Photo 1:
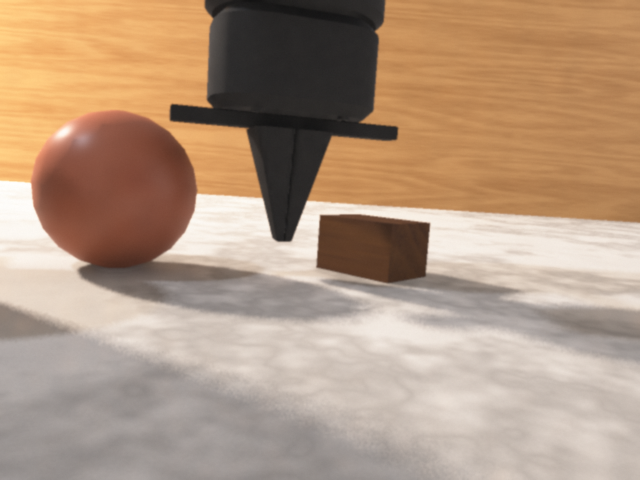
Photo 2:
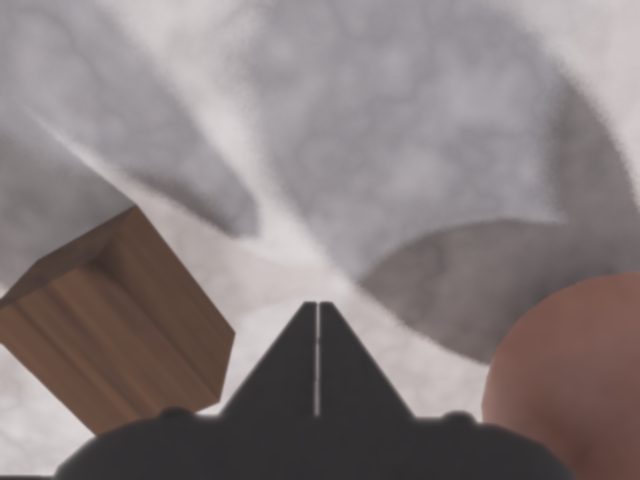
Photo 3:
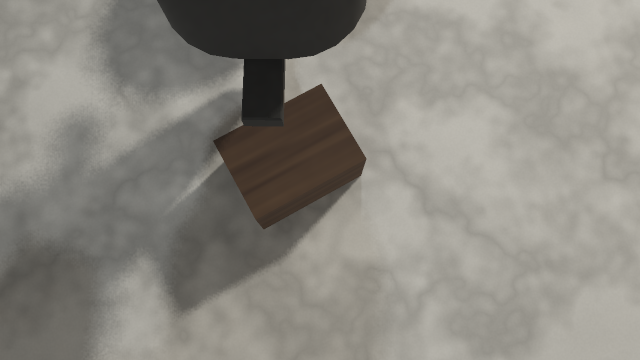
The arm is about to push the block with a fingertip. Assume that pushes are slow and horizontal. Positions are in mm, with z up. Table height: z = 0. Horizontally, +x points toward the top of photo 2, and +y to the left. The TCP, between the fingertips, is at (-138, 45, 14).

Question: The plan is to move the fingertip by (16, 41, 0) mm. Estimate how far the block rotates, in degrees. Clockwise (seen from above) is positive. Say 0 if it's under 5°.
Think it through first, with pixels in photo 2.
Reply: The push goes from (318, 317) to (119, 255).
In photo 2, it goes mostly left.
The center of mass is at (123, 327). Projected to the push's height, it's at (121, 332).
The push's line passes above the center of mass.
Pushing left, above the center of mass, turns it counterclockwise.
Answer: -26
